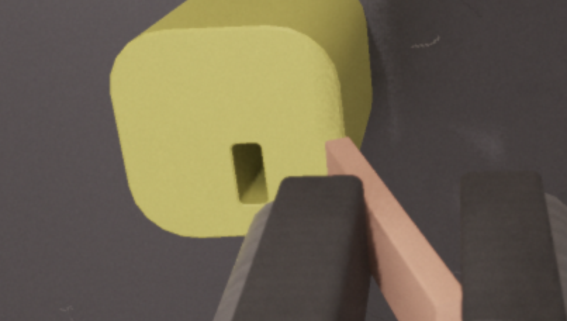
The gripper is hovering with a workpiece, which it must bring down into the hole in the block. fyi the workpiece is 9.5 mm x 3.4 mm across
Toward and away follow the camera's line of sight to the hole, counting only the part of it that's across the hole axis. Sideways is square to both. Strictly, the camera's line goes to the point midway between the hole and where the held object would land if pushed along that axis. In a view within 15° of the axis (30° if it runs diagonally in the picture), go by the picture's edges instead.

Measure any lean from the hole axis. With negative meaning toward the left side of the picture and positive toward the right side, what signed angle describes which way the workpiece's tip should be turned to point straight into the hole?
+20°
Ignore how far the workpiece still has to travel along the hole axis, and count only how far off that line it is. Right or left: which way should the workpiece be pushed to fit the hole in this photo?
It should be pushed to the left.
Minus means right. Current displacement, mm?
-11.7 mm
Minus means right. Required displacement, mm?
11.7 mm
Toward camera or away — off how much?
16.0 mm toward the camera.
